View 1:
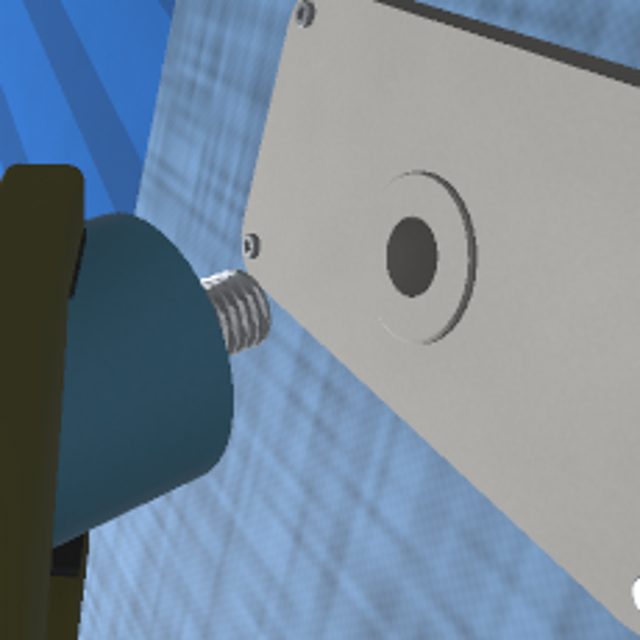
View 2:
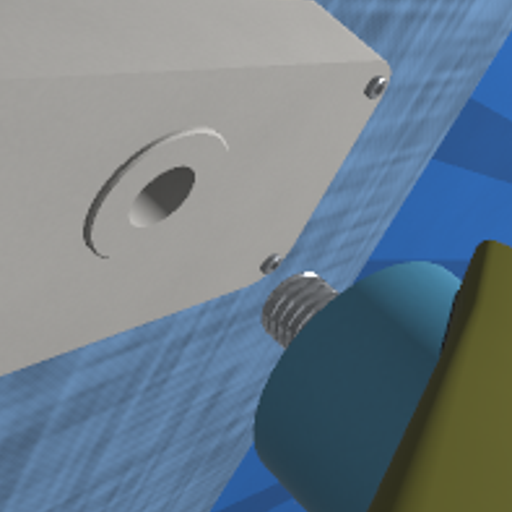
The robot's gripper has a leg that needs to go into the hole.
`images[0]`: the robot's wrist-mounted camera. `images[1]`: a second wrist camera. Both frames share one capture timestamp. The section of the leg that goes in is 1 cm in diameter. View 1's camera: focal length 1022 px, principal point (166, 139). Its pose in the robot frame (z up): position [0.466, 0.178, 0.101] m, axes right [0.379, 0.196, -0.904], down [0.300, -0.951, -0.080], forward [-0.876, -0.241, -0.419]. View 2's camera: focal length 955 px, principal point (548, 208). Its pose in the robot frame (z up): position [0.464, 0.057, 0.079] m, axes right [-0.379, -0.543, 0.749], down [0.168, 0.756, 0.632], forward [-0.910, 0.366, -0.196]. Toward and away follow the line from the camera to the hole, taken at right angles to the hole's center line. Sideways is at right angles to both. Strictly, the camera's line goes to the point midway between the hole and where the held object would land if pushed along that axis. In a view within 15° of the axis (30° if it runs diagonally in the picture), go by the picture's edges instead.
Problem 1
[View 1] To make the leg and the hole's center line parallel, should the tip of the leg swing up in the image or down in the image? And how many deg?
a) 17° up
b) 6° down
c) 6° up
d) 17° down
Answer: d

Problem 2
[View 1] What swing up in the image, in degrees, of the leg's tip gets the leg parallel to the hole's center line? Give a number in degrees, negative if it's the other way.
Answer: -17

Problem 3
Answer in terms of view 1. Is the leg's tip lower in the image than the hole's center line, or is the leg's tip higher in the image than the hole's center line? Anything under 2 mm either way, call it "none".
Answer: lower

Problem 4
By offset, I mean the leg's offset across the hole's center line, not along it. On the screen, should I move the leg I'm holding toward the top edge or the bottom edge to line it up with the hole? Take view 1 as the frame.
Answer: top

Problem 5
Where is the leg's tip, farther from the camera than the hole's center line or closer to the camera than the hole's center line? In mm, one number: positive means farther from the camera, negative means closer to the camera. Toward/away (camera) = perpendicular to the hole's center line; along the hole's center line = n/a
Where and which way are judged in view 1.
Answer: -2

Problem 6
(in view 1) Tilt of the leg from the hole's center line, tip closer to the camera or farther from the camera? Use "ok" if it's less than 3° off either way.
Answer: farther

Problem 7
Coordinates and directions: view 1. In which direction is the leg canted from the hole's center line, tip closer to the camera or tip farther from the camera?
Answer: farther
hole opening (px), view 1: (411, 256)
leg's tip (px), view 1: (246, 306)
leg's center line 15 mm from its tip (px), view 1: (148, 343)
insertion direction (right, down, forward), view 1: [0.90, 0.08, 0.42]
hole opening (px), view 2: (162, 197)
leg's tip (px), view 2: (292, 302)
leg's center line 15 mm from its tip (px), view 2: (363, 369)
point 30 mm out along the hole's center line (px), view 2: (310, 336)
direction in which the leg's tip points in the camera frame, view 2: [-0.72, -0.49, 0.50]
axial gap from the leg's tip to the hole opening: 27 mm
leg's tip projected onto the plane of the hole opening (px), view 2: (152, 171)
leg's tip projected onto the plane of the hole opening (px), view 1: (421, 309)
